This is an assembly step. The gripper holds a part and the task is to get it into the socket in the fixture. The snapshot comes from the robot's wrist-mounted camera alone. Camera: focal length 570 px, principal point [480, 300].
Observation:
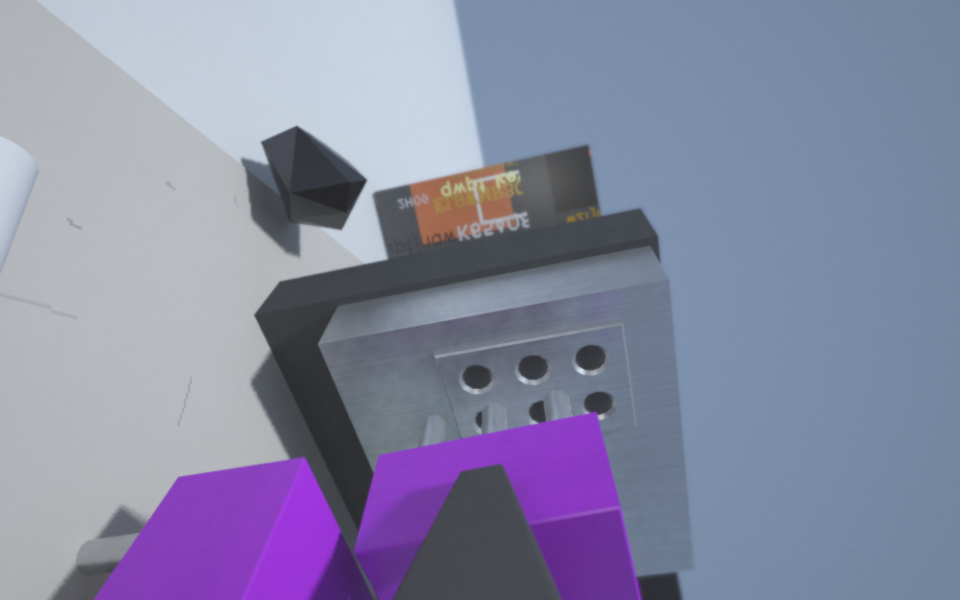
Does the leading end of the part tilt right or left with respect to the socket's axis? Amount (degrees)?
1° left

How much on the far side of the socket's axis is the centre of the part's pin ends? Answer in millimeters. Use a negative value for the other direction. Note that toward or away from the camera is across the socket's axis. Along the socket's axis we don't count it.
1.0

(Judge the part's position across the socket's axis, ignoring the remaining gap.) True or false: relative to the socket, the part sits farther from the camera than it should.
True

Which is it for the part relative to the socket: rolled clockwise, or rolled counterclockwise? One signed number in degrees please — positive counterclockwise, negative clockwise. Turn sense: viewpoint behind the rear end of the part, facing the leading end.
2

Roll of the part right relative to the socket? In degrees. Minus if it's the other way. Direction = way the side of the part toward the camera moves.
-2
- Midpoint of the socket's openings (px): [538, 392]
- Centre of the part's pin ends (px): [501, 437]
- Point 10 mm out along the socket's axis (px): [541, 424]
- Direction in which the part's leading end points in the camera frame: [0.02, -0.45, 0.89]
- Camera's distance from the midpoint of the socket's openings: 12.3 cm
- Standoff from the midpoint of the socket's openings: 12.3 mm
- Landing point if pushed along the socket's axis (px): [502, 397]
